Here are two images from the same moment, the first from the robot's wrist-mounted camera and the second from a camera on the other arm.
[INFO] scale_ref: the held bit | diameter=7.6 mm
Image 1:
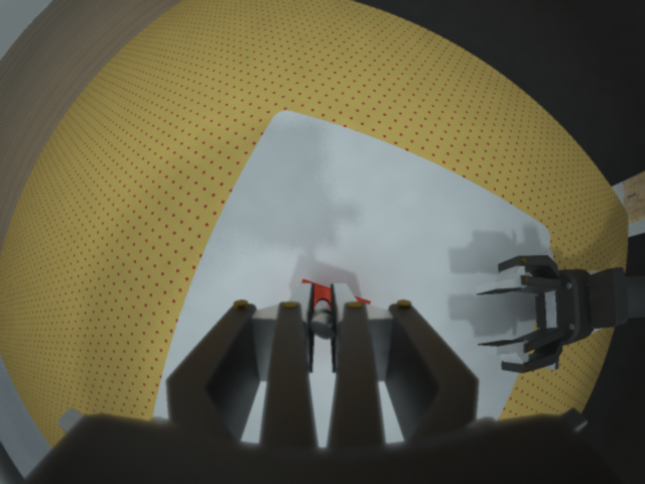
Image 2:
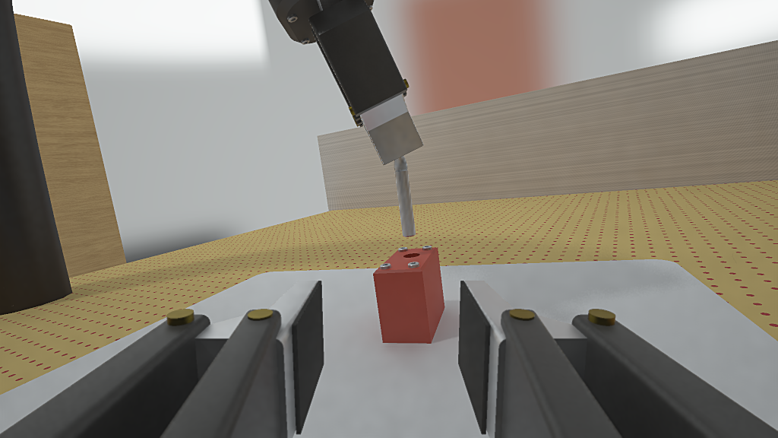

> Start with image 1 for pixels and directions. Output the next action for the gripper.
It's lined up and straight, so slide it straight in.
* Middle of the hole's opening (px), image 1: (323, 305)
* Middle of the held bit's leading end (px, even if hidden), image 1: (322, 306)
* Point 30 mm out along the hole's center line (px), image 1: (323, 309)
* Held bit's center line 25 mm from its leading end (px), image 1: (322, 310)
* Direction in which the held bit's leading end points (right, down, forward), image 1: [0.00, 0.18, 0.98]
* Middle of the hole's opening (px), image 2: (411, 255)
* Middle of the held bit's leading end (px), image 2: (409, 235)
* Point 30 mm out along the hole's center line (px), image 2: (405, 204)
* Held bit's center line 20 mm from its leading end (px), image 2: (405, 201)
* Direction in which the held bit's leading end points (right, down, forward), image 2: [0.13, 0.98, 0.13]
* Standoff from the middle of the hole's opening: 11.4 mm
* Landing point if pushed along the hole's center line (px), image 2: (411, 255)
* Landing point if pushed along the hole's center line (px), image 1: (322, 305)
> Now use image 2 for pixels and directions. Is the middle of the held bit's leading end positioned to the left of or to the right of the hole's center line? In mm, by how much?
0.2 mm right
